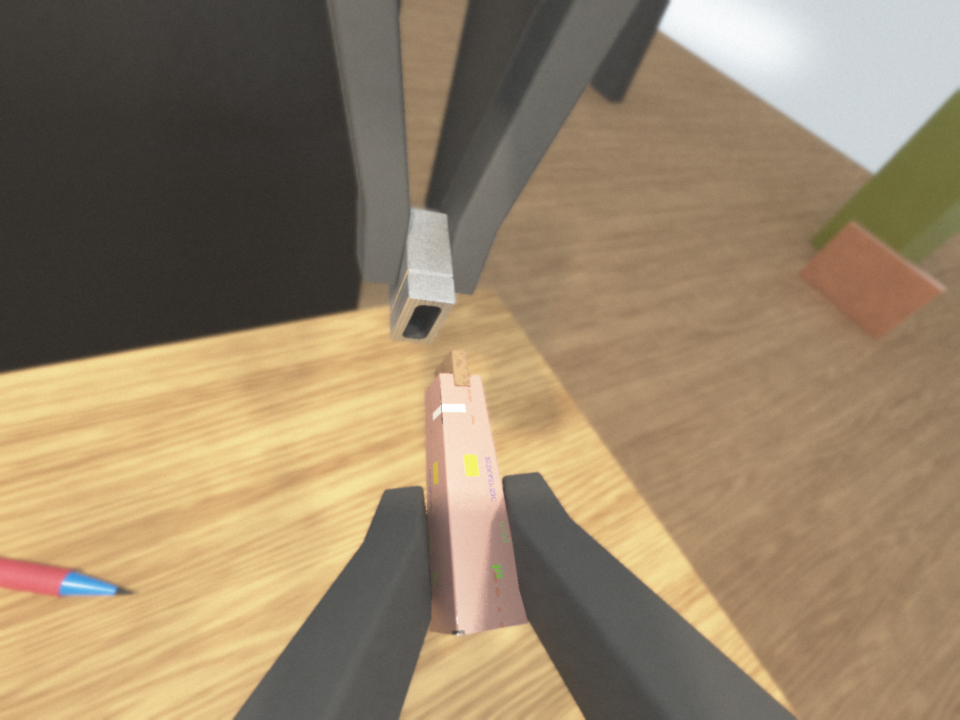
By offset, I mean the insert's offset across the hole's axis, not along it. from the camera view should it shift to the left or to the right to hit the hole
to the left
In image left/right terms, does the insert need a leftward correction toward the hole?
Yes
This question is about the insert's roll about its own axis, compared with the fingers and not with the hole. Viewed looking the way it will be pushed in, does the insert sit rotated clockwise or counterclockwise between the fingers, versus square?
clockwise
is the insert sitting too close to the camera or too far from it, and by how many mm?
too far from the camera, 3.0 mm
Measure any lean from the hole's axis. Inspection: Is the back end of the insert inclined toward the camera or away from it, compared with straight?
The back end is inclined 2° away from the camera.
